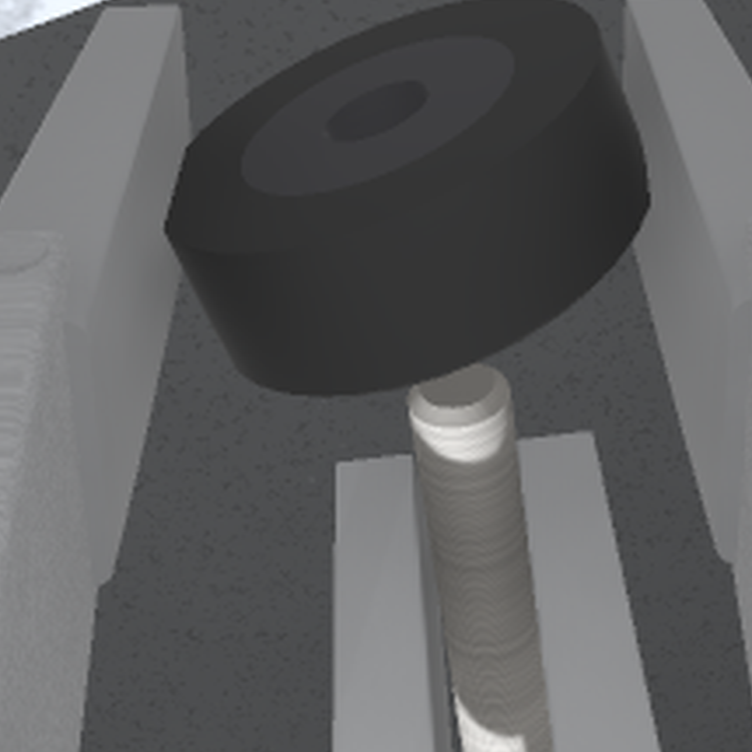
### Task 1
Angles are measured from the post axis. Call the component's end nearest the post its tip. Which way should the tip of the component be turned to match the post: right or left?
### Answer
Left
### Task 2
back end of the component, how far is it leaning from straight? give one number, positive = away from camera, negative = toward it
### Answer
+3.1°
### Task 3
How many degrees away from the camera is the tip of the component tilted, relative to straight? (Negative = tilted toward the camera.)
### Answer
-3.1°
